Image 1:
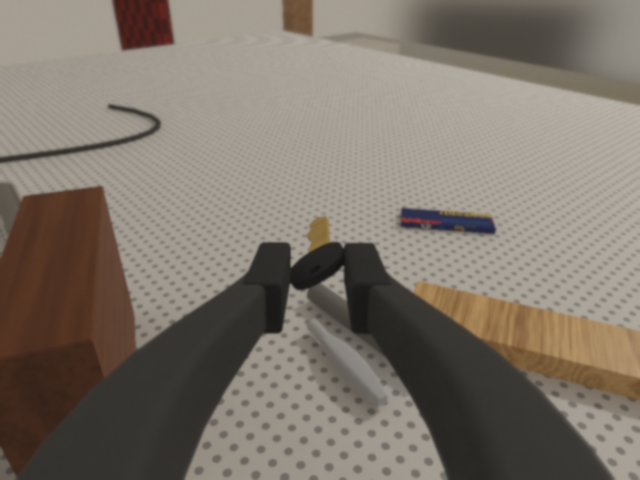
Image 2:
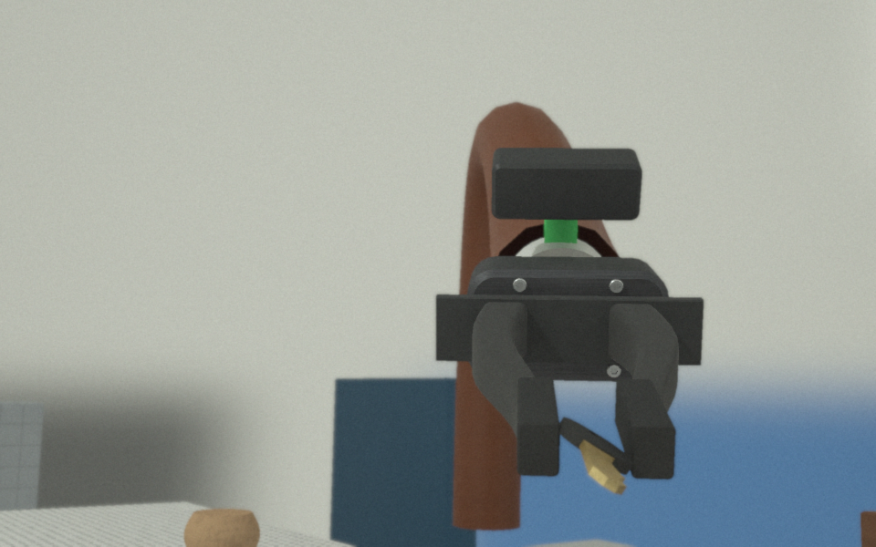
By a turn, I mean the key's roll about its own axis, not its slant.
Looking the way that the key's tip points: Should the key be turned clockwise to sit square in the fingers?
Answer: Yes

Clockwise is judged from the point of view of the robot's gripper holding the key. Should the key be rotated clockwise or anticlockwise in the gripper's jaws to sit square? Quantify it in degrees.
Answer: 31° clockwise

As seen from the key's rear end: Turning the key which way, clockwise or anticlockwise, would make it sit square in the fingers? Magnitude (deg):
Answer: 31° clockwise

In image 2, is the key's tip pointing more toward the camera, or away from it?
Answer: Toward
